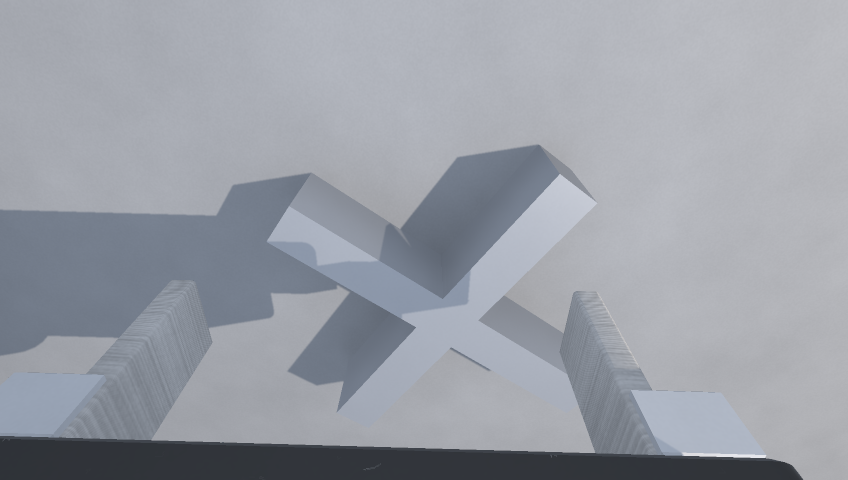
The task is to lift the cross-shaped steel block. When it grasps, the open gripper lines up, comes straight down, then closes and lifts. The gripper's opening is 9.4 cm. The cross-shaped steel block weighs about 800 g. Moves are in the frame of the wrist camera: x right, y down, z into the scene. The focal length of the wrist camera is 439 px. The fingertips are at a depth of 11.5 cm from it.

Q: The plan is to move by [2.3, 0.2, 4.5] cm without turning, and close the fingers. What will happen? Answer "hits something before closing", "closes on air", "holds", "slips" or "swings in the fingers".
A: holds
